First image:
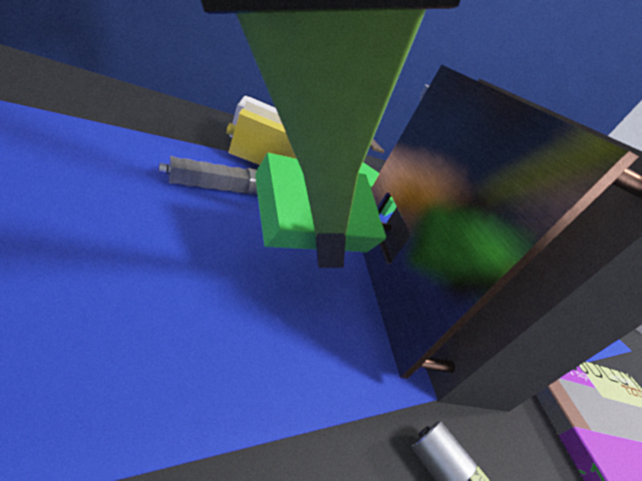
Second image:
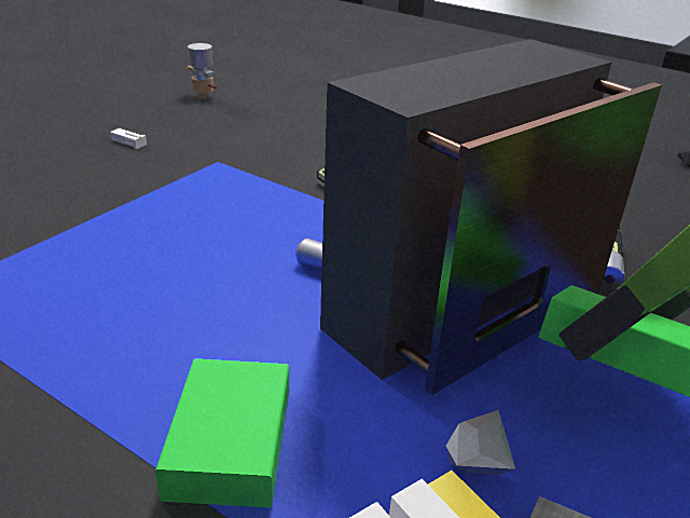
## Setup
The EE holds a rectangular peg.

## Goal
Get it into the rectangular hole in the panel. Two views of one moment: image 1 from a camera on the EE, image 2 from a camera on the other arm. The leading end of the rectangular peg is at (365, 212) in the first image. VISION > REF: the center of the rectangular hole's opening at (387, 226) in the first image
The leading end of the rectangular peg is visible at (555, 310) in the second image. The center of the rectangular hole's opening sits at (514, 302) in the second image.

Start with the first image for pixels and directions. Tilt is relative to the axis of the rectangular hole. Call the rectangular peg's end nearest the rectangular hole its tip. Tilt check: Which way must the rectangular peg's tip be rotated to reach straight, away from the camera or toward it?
The tip must be rotated 16° toward the camera.
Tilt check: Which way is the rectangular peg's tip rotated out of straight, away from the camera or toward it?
The tip is rotated 16° away from the camera.
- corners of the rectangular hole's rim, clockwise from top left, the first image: (387, 191), (409, 235), (388, 265), (370, 219)
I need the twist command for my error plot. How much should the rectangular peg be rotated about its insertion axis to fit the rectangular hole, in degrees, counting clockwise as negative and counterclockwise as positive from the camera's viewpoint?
22°
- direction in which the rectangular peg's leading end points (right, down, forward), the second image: [-0.84, -0.33, 0.44]
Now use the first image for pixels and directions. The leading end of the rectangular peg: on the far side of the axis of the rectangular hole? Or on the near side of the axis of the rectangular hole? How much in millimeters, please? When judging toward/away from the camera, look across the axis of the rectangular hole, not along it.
4.8 mm to the near side
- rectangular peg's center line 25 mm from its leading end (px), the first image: (324, 206)
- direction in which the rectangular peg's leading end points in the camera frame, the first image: [0.85, 0.06, 0.53]
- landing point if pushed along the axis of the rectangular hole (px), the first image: (394, 221)
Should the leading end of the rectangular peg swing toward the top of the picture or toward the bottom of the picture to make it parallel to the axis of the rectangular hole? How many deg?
8° down
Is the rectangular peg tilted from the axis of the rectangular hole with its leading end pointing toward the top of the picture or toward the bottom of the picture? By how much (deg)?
8° up
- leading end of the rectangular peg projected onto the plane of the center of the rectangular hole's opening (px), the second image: (520, 289)
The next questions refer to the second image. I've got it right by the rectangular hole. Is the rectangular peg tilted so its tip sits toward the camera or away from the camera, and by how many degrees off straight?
Tip toward the camera, 14°
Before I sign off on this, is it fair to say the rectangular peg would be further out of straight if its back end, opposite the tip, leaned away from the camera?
Yes
